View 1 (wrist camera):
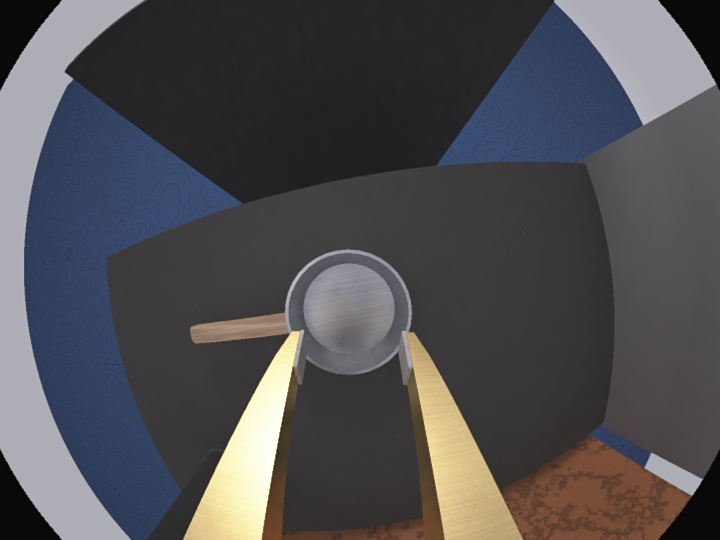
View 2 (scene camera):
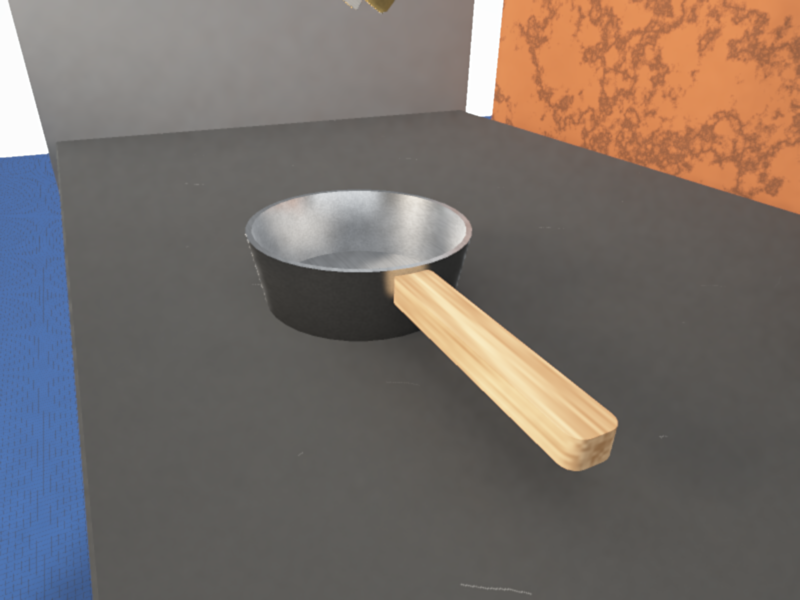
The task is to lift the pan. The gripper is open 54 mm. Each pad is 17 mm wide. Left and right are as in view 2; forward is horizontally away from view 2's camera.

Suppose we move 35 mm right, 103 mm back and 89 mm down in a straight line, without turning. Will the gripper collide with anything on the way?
No
